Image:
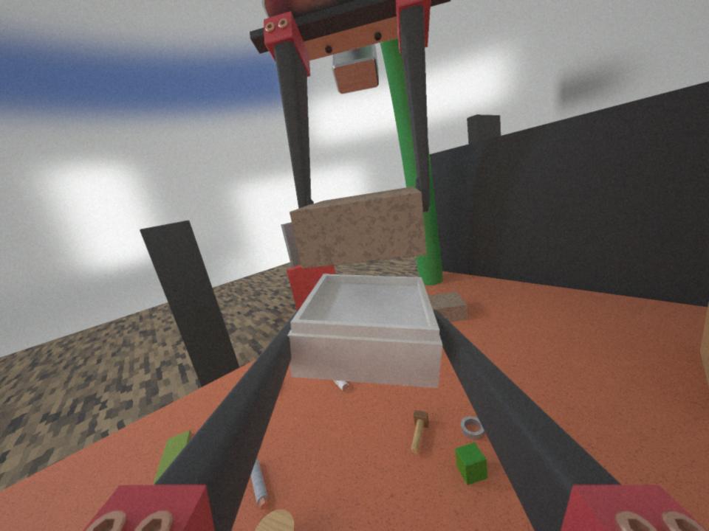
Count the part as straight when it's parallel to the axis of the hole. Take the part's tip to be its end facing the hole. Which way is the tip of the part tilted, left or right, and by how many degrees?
Right, 9 degrees
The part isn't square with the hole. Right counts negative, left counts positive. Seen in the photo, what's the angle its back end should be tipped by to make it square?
-9°
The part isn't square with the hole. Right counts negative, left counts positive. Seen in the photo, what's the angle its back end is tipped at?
9°
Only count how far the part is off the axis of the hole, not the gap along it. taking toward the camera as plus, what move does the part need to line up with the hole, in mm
+8.6 mm
